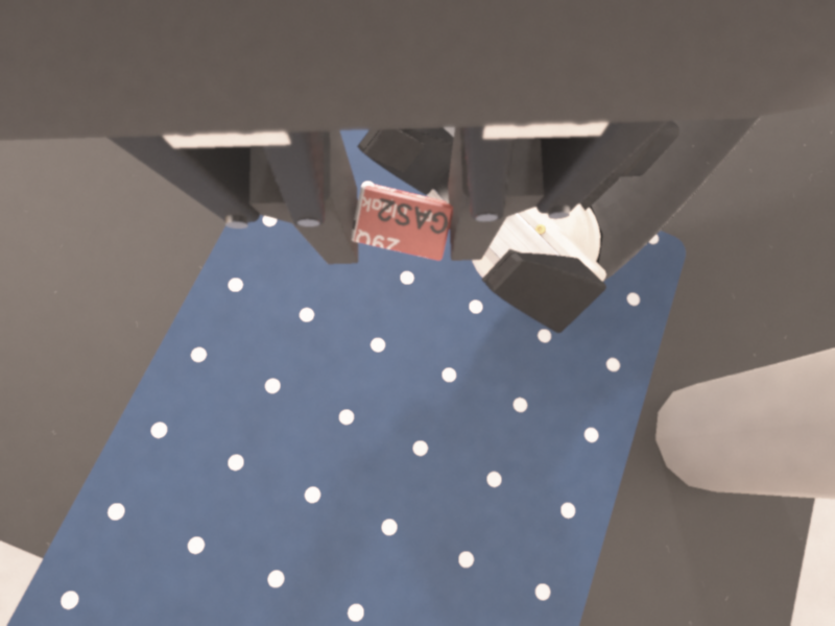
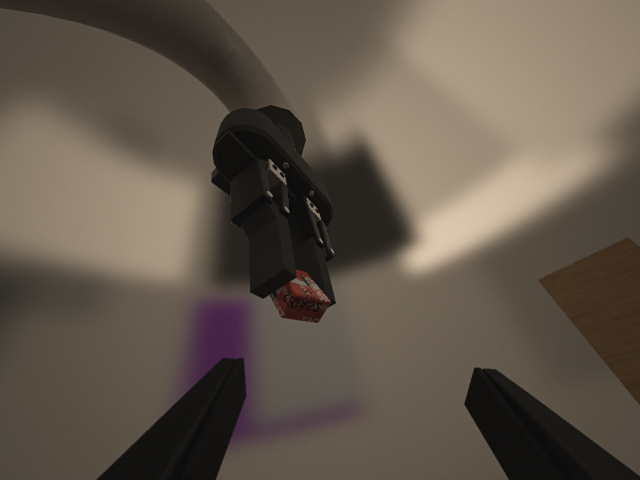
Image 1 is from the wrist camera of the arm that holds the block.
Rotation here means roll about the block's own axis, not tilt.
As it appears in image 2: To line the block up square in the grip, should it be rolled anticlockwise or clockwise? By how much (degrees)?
15° clockwise
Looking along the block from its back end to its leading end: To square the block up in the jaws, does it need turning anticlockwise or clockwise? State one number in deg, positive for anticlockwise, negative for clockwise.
15
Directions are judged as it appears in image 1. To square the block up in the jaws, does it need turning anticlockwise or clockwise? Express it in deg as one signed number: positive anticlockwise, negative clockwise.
15
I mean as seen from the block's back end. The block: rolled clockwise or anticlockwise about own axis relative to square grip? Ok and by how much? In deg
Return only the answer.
15° clockwise
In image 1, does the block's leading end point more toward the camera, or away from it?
Away
